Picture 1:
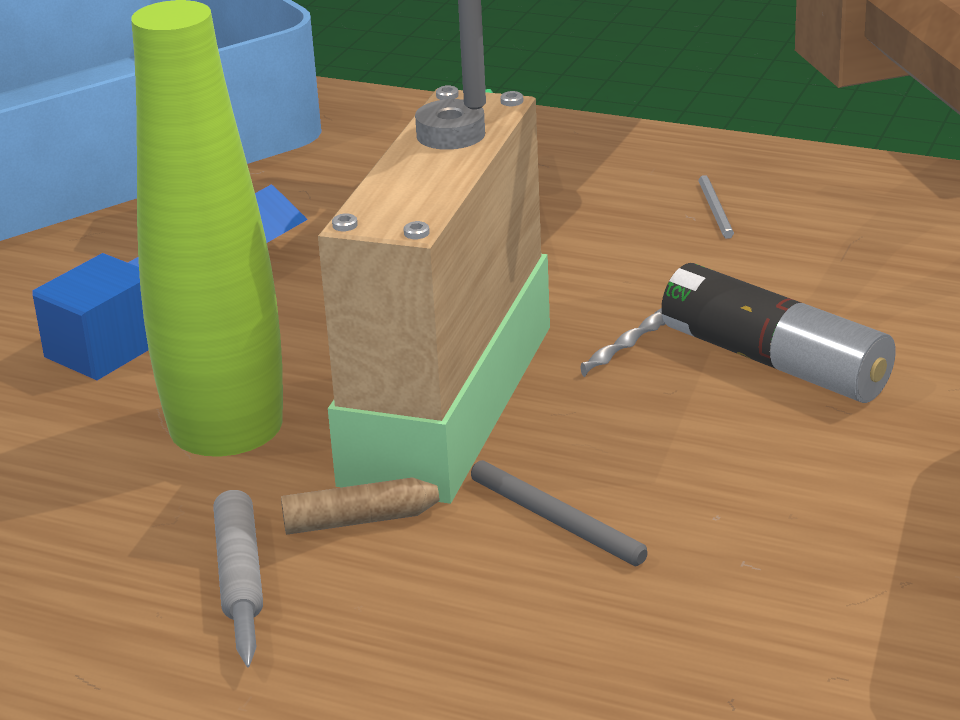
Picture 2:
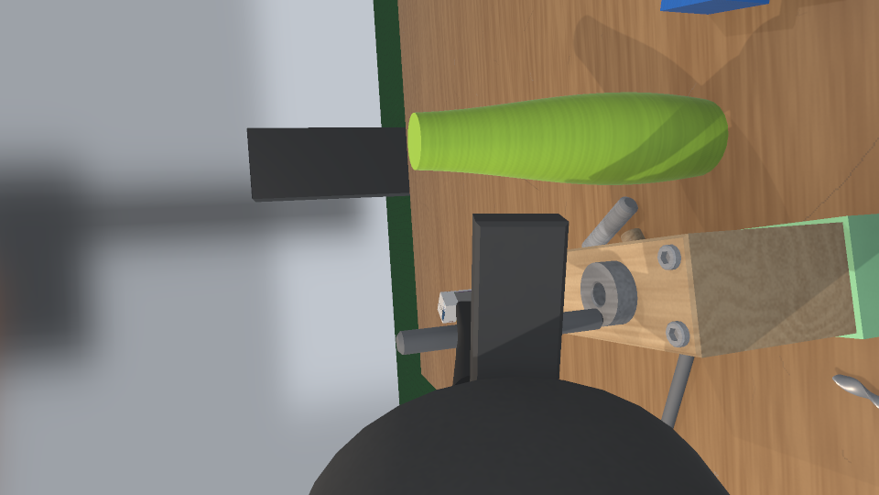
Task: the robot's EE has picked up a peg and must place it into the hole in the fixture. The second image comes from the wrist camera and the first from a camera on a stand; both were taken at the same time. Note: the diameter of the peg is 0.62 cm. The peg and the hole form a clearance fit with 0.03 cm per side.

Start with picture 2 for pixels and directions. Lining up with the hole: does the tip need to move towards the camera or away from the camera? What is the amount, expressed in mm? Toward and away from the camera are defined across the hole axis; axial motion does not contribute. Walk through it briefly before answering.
Picture 2: tip at (599, 318), hole at (598, 294)
Picture 1: tip at (475, 106), hole at (449, 113)
Let g be the gap along the axis, d the offset away from picture 2's camera, and s the offset downward in picture 2
s ≈ 7.1 mm
In picture 2 it looks 0.6 mm out along the axis: 0.84 g + 0.54 d - 0.01 s = 0.6
In picture 1 it looks 1.5 mm out along the axis: 0.91 g - 0.4 d - 0.1 s = 1.5
Solving: g = 1.8 mm, d = -1.5 mm
Final answer: 1.5 mm away
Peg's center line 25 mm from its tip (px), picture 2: (521, 328)
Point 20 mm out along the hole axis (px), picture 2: (537, 300)
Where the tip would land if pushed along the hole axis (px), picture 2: (604, 317)
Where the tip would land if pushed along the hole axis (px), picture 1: (475, 112)
